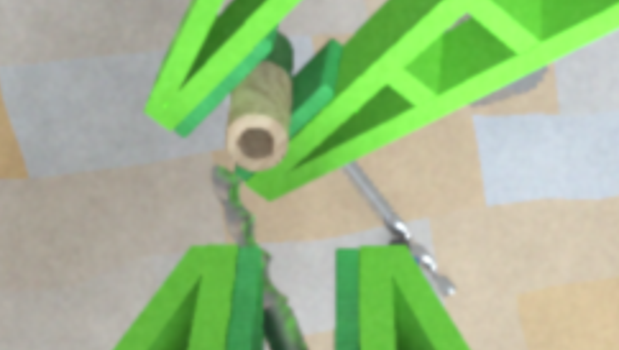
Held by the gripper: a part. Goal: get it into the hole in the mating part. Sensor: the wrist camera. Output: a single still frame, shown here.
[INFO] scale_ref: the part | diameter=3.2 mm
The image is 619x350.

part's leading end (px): [224, 174]
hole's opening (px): [256, 144]
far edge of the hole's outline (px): [254, 160]
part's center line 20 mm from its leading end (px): [258, 268]
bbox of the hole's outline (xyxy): [237, 128, 274, 160]
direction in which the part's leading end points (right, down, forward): [-0.23, -0.53, 0.81]
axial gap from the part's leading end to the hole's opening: 12.3 mm
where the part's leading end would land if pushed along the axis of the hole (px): [231, 120]
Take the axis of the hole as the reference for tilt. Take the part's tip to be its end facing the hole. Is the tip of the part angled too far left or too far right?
Too far left
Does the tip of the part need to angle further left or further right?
Further right
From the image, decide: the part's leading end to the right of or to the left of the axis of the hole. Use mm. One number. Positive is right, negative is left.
-3.1
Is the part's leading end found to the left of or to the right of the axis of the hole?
left
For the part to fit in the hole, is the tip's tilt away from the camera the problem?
Yes
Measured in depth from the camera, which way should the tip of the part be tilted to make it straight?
Toward the camera
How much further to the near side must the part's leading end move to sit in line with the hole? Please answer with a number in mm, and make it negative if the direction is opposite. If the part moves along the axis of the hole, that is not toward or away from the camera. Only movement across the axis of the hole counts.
-2.6
